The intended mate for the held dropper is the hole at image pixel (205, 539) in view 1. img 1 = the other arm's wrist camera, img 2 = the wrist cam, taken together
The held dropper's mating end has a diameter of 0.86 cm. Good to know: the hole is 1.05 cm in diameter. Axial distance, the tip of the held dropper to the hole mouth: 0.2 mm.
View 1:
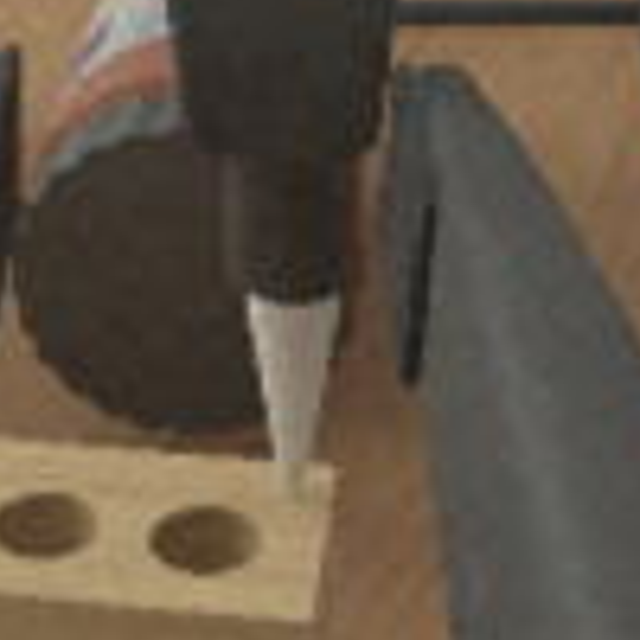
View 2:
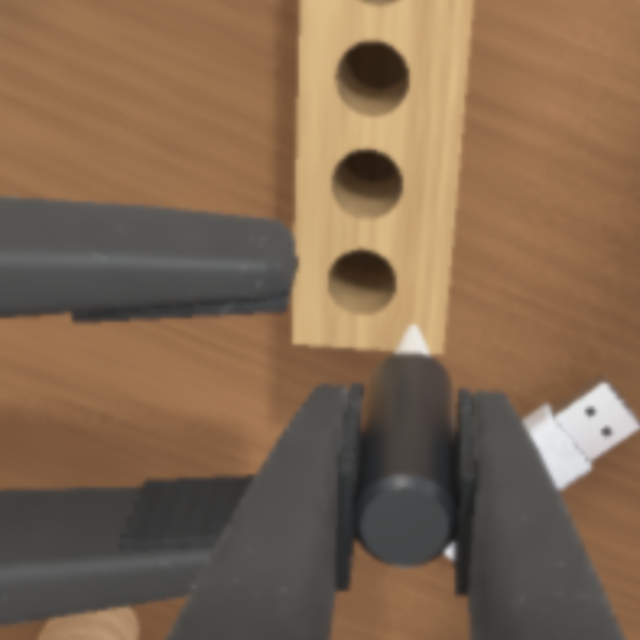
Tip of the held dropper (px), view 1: (292, 491)
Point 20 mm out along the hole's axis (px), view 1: (204, 352)
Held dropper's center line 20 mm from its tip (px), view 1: (293, 308)
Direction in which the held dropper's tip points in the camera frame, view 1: [0.02, 0.91, 0.42]
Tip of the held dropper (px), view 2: (413, 330)
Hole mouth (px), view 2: (362, 282)
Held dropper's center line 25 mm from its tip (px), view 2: (410, 394)
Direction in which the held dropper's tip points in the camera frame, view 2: [0.02, -0.42, 0.91]
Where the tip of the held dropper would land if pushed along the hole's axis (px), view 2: (413, 330)
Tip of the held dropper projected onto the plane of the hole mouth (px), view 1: (292, 493)

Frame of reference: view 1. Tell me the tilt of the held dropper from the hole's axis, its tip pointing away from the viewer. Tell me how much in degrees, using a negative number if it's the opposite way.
0.0

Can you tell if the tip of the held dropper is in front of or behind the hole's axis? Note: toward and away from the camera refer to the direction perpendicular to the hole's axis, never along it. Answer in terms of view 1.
Behind

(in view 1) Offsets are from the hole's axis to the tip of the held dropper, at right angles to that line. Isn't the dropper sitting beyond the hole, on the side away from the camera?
Yes

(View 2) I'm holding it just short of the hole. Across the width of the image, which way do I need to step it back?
To the left.

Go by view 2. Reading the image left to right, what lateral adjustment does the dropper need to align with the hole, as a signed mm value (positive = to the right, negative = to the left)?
-8 mm
